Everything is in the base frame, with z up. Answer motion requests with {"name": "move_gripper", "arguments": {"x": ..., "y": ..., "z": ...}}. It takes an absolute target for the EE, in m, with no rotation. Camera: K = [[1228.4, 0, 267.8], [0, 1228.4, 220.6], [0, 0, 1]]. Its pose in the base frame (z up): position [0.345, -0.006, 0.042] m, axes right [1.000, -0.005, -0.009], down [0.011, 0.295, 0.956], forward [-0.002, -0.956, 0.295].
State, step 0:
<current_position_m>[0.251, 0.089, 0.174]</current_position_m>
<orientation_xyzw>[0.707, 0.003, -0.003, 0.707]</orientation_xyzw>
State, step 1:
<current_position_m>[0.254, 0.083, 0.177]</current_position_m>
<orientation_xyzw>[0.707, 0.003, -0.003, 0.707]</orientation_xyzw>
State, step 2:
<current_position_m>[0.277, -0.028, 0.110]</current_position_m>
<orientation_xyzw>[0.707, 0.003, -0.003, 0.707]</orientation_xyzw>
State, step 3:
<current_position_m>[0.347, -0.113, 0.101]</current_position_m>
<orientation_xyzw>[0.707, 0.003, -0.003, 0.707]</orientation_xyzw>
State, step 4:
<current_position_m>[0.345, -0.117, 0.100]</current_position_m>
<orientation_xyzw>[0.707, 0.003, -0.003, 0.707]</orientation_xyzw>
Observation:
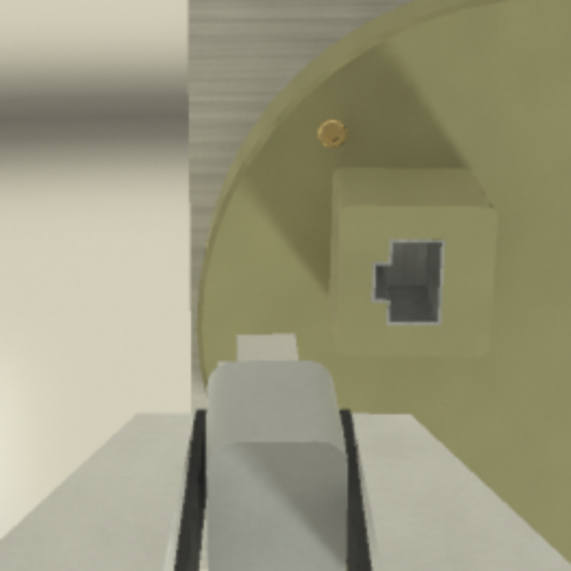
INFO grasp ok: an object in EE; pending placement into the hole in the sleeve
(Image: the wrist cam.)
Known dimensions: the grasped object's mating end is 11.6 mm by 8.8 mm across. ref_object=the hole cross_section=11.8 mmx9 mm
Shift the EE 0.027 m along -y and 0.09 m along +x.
{"name": "move_gripper", "arguments": {"x": 0.435, "y": -0.144, "z": 0.100}}
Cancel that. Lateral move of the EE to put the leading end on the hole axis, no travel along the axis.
{"name": "move_gripper", "arguments": {"x": 0.366, "y": -0.117, "z": 0.100}}
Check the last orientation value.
[0.707, 0.003, -0.003, 0.707]
